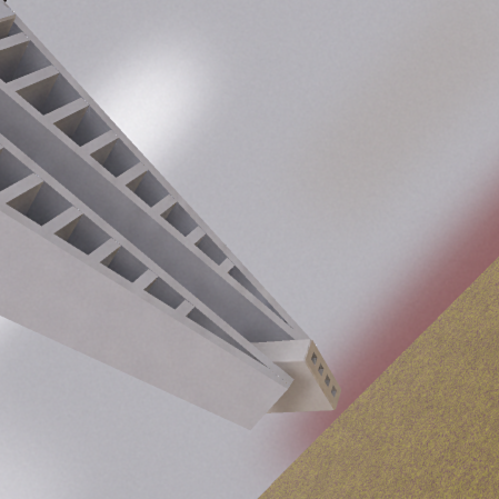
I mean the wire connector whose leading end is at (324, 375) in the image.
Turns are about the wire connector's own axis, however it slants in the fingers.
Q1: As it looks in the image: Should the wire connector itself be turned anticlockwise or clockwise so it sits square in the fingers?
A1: Clockwise

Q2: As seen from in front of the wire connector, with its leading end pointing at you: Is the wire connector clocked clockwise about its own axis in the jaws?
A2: No

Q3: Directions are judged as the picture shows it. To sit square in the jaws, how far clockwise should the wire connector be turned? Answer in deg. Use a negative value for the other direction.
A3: 17.8

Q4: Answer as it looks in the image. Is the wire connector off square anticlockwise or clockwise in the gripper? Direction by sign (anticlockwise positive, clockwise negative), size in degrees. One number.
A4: 17.8

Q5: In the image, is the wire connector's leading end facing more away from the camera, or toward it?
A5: Toward
